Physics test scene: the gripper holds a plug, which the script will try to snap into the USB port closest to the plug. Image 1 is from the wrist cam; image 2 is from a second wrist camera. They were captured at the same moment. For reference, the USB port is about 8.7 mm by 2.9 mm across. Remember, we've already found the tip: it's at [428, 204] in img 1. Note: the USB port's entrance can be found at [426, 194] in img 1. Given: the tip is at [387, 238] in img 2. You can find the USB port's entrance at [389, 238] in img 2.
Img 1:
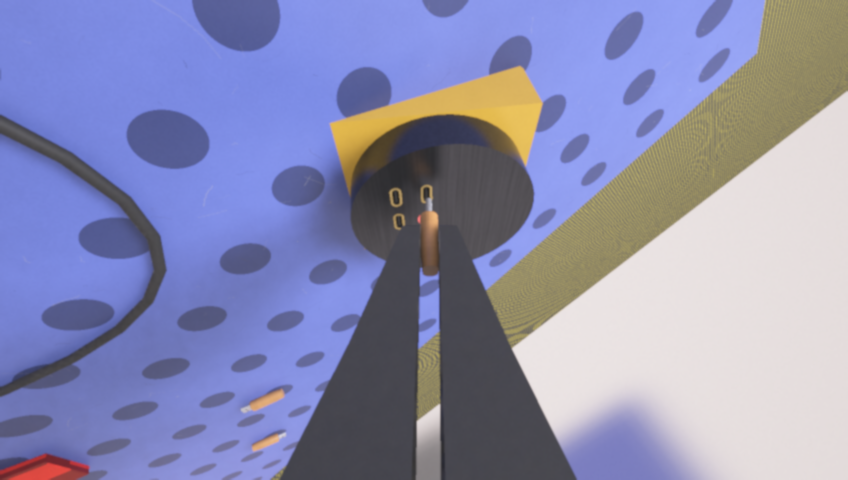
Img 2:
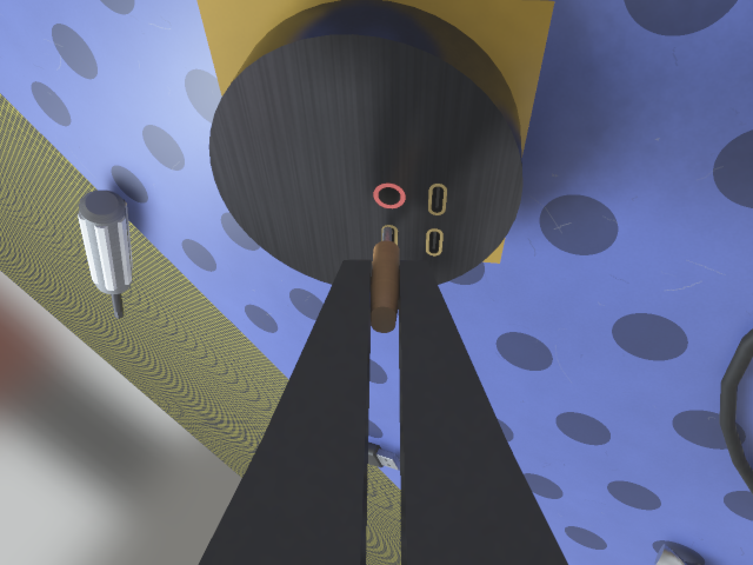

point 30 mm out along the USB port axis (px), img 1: [437, 255]
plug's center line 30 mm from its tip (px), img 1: [430, 270]
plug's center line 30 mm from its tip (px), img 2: [383, 319]
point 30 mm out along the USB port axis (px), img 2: [373, 324]
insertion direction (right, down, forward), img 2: [0.15, -0.74, 0.65]
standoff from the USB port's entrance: 2.8 mm
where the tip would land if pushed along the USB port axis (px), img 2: [388, 231]
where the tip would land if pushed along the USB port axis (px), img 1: [427, 198]
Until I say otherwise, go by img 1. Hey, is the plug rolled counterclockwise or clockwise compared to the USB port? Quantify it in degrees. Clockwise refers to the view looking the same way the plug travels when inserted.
clockwise, 1°
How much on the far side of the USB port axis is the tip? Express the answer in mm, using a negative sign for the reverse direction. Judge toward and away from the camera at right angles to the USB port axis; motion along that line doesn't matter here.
+2.7
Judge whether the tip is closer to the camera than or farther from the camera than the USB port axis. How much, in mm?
farther, 2.7 mm
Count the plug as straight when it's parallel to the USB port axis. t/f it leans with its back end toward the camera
false
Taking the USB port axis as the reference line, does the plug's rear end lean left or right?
left
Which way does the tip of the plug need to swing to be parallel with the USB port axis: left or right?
left
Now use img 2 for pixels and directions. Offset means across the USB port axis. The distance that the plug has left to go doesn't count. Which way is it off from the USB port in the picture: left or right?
Left
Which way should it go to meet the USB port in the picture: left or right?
Right
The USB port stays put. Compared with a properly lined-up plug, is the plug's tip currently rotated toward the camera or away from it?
The tip is rotated 6° away from the camera.
